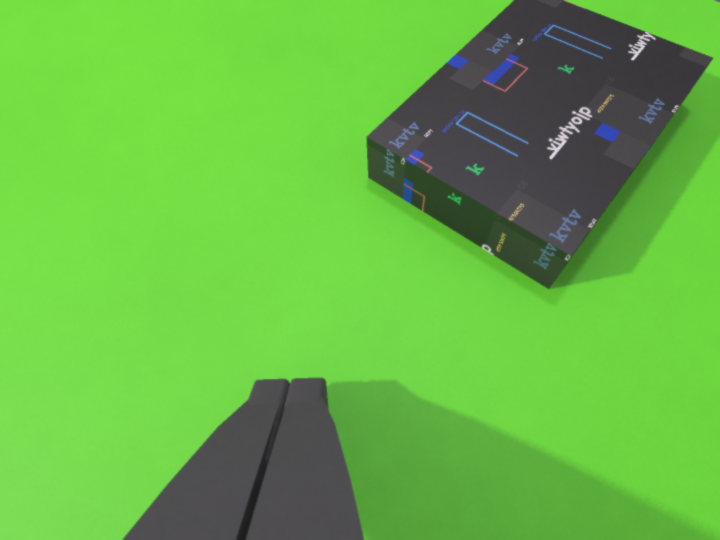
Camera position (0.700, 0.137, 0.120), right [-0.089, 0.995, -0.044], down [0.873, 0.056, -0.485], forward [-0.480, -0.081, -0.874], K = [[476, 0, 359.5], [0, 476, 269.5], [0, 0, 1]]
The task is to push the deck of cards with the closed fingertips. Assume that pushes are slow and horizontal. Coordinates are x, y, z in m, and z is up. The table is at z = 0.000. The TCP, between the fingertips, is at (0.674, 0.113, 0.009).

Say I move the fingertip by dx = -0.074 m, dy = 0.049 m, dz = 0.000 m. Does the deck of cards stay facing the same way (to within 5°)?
Yes

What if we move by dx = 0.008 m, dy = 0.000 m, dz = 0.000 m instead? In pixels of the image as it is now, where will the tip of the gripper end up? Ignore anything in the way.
(286, 432)
